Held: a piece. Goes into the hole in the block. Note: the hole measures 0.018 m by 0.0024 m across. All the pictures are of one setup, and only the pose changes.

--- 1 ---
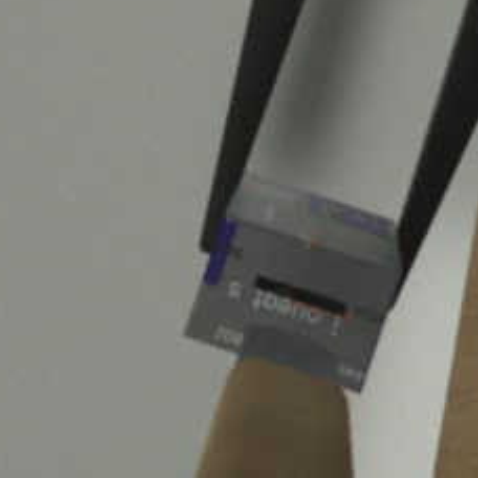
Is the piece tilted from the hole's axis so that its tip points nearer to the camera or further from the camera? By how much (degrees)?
further, 6.5°
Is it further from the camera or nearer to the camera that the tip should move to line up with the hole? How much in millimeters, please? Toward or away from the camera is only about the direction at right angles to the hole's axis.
nearer, 3.9 mm
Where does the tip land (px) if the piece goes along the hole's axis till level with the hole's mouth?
[295, 316]

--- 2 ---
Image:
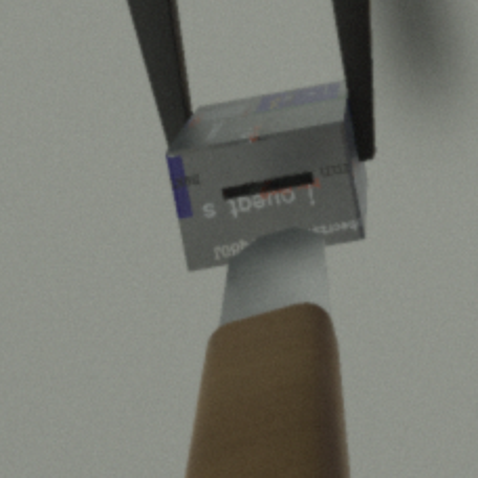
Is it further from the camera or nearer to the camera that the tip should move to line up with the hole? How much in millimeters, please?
nearer, 2.2 mm
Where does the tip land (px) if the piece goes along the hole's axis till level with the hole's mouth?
[285, 202]

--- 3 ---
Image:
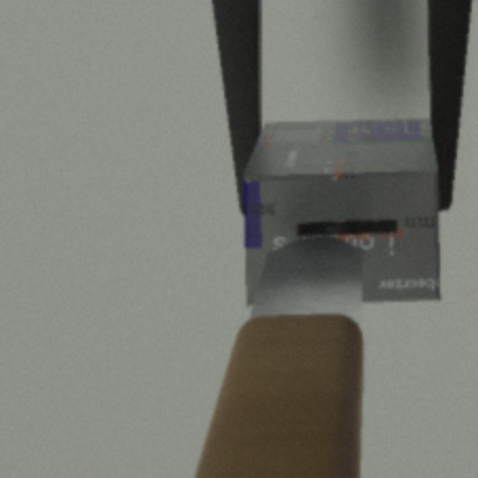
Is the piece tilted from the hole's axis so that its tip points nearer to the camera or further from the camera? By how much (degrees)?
0.0°
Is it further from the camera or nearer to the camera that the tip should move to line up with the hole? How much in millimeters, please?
nearer, 2.5 mm
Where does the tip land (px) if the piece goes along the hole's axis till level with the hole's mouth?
[318, 238]

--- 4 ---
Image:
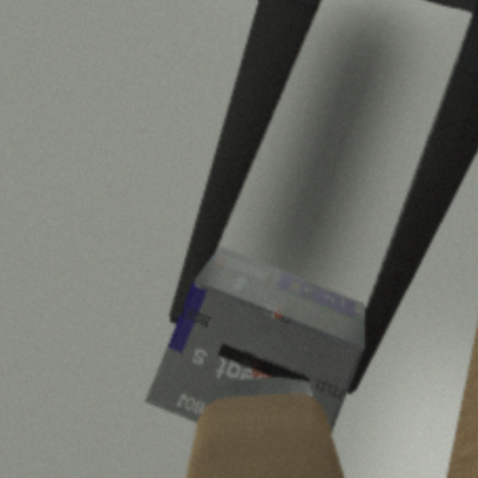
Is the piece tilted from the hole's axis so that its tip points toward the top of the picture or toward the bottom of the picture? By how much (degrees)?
down, 5.5°
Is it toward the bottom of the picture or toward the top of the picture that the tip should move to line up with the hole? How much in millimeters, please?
down, 1.6 mm
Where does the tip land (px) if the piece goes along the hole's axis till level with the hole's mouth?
[266, 358]
